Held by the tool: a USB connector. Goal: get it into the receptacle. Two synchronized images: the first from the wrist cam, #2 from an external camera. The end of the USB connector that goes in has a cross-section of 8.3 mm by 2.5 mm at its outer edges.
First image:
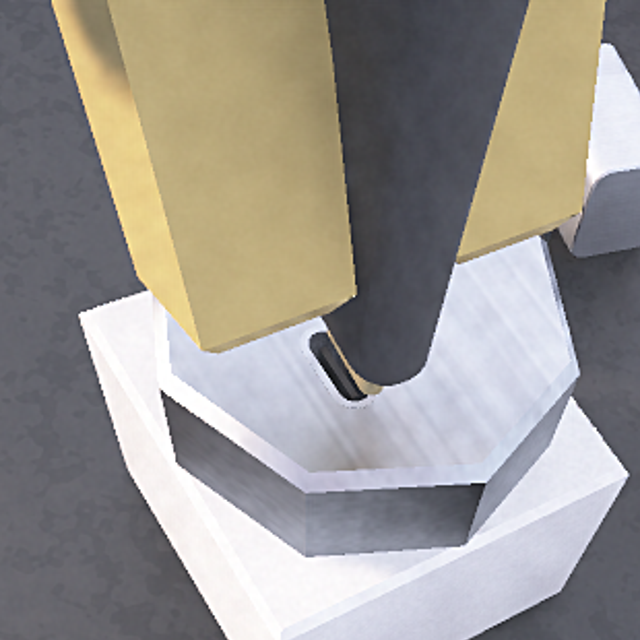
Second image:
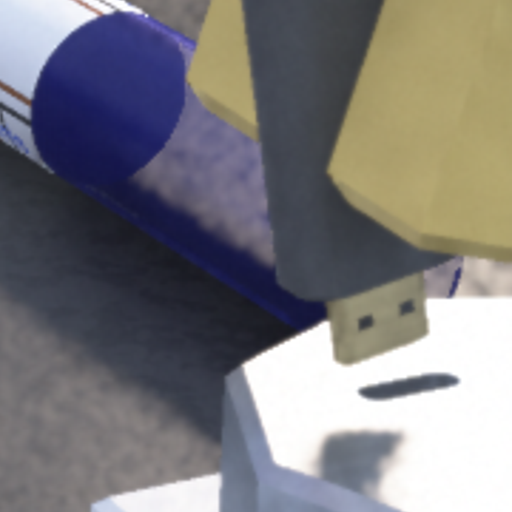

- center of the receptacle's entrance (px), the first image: (339, 366)
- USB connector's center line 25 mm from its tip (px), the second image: (345, 45)
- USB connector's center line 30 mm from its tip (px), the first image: (397, 70)
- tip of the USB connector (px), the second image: (382, 348)

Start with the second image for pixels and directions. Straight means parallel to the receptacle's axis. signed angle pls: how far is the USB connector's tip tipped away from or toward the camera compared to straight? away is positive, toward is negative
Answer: +2.4°

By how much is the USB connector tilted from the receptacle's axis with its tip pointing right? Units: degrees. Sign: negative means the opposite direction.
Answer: 9.2

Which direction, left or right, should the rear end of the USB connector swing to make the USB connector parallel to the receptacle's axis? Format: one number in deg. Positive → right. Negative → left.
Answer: 9.2
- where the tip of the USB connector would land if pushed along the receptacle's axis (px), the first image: (353, 386)

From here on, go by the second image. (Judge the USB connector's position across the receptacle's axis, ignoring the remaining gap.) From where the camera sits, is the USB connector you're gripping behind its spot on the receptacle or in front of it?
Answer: In front
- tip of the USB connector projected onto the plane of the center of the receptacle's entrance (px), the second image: (379, 393)
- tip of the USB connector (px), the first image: (355, 358)
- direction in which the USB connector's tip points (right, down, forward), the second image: [0.16, 0.92, 0.35]
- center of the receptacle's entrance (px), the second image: (408, 387)
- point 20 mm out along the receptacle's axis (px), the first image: (348, 180)

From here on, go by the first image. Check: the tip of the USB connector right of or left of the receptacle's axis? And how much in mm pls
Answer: right, 1.5 mm

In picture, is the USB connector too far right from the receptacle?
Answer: Yes
